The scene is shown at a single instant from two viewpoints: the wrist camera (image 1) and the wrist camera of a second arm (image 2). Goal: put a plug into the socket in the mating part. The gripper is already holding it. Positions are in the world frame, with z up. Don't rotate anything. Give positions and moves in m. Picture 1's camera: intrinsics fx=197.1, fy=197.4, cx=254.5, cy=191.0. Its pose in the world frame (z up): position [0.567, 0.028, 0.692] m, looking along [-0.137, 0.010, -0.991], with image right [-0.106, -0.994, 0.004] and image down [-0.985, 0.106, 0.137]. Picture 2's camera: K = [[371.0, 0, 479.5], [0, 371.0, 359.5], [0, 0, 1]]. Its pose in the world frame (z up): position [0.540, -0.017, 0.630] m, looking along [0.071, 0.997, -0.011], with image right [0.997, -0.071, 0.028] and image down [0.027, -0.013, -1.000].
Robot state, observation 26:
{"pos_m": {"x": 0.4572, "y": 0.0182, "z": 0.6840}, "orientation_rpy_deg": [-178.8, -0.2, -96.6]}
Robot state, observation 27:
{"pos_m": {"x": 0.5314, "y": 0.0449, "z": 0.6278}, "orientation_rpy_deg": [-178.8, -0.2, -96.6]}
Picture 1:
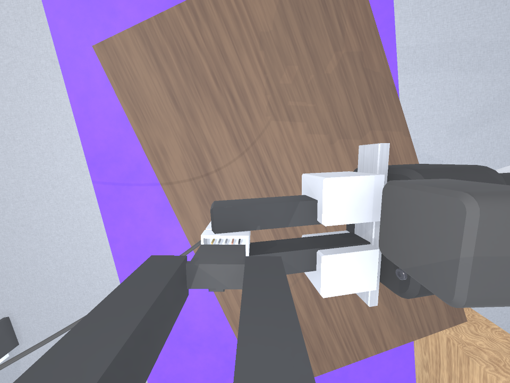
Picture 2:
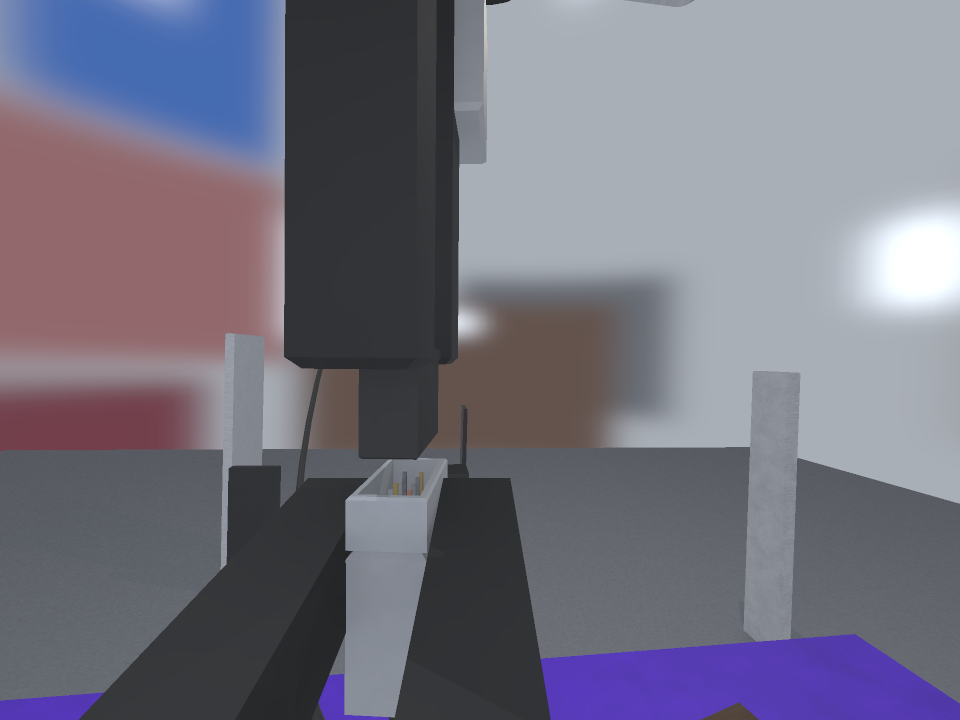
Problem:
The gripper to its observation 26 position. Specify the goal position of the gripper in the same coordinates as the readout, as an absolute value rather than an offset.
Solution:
{"x": 0.4572, "y": 0.0182, "z": 0.6840}
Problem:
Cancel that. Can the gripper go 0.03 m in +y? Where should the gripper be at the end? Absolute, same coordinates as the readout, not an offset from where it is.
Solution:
{"x": 0.5314, "y": 0.0749, "z": 0.6278}
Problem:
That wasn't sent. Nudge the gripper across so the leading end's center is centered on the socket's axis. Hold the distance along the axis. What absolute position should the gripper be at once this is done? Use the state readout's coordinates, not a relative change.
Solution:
{"x": 0.5316, "y": 0.0450, "z": 0.6278}
